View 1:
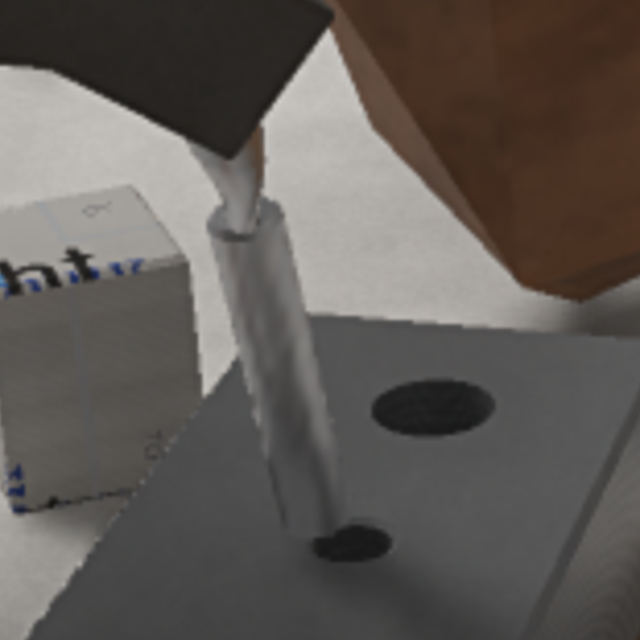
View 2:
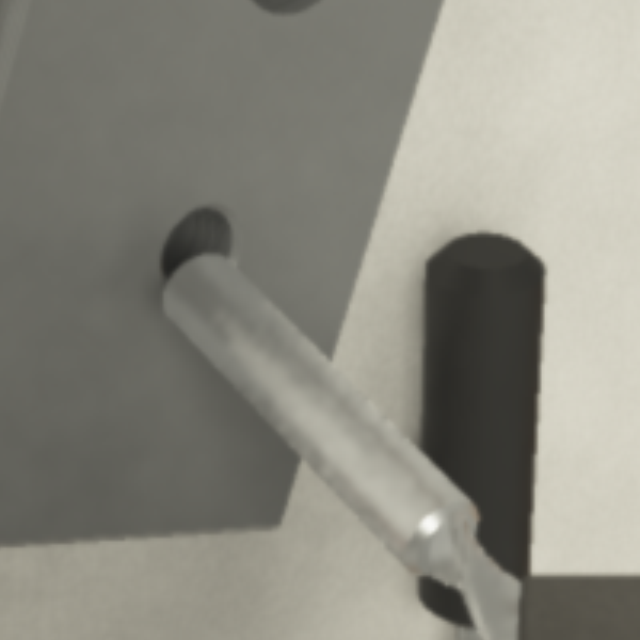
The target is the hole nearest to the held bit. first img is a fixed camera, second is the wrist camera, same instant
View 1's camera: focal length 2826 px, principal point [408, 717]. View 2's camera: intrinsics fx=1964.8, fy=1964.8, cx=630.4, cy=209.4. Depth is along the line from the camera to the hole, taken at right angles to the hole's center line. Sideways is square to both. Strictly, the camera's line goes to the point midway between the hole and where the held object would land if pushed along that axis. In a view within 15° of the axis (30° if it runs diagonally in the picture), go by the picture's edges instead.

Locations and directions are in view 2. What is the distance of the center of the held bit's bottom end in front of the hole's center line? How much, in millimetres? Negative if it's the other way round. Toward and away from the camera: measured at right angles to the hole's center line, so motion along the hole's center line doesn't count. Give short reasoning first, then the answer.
View 2: leading end at [194, 283], hole at [202, 252]
View 1: leading end at [318, 519], hole at [353, 539]
Let g be the gap along the axis, d the offset away from view 2's camera, and s the offset downward in view 2
s ≈ 2.2 mm
In view 2 it looks 0.5 mm out along the axis: 0.71 g + 0.71 d - 0.01 s = 0.5
In view 1 it looks 1.7 mm out along the axis: 0.87 g - 0.29 d - 0.4 s = 1.7
Solving: g = 2.4 mm, d = -1.7 mm
Answer: 1.7
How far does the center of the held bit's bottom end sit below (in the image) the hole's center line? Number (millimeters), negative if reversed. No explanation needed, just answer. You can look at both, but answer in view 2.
2.2
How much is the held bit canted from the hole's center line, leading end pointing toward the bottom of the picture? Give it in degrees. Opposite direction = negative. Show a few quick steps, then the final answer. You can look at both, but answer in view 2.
Leading end at [194, 283]
30 mm back along its center line: [450, 548]
If it were straight, that would be at [508, 449]
The difference has a component of 114.3 px toward the bottom of the picture
At about 16.62 px/mm, that's 114.3 / 16.62 = 6.9 mm
Its tail end leans asin(6.9 / 30) = 13° that way, so its leading end points toward the top of the picture
Answer: -13
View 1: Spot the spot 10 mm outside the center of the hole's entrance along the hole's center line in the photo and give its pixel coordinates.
[345, 427]
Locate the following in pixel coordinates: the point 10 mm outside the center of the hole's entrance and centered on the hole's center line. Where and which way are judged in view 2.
[296, 301]
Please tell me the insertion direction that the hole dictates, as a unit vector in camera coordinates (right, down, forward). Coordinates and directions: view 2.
[-0.76, -0.32, 0.56]
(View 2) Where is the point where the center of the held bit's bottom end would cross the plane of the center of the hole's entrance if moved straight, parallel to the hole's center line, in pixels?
[172, 271]
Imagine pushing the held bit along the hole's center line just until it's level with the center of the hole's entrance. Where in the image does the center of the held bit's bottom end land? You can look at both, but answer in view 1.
[320, 546]
